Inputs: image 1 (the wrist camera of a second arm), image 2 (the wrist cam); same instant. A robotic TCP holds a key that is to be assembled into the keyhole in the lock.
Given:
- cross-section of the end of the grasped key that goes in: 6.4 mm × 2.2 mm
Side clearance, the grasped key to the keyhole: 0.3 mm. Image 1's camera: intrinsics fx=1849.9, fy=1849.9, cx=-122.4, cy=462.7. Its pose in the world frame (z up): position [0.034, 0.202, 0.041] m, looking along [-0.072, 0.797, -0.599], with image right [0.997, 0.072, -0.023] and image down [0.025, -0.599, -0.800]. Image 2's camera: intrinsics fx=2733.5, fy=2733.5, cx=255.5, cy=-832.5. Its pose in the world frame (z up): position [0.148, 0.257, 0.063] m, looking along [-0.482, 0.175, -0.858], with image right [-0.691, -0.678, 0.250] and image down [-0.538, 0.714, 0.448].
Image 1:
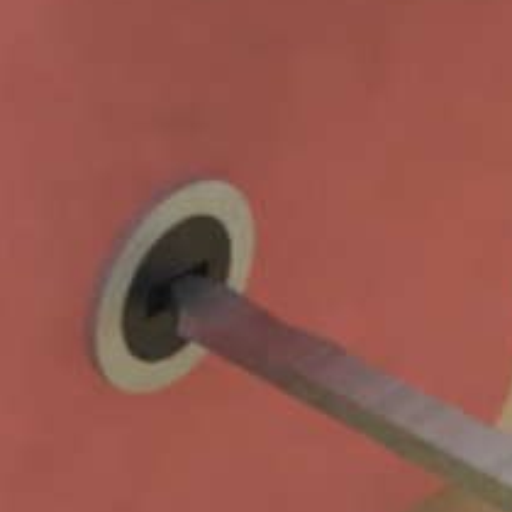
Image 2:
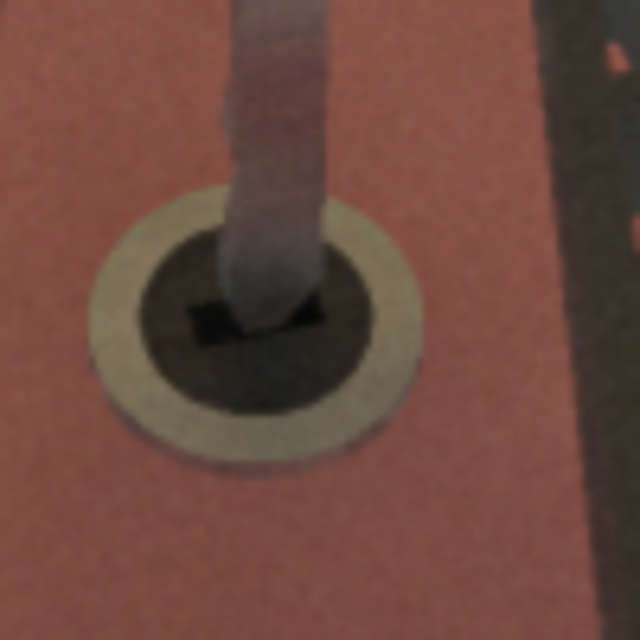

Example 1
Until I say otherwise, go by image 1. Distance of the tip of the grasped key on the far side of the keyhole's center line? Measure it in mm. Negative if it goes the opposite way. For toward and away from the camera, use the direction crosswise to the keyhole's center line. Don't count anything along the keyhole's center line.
0.0
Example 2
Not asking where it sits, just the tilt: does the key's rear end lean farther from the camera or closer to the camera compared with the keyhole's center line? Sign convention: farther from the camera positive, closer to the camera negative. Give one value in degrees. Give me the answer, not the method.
0
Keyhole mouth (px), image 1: x=177, y=289
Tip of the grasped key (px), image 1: x=178, y=290
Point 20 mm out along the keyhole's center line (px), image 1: x=389, y=399
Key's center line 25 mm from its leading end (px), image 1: x=448, y=433
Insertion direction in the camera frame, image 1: [-0.64, -0.45, 0.62]
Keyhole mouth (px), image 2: x=256, y=315
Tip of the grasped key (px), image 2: x=257, y=312
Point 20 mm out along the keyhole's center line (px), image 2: x=257, y=33
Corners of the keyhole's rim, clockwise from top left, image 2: x=185, y=307, x=313, y=280, x=327, y=322, x=197, y=350
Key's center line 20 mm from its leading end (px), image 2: x=260, y=30
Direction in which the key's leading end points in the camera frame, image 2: [-0.01, 0.89, 0.46]
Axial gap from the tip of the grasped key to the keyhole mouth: 0.2 mm
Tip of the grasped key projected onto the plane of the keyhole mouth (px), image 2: x=257, y=314
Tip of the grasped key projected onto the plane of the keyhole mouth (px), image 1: x=176, y=289
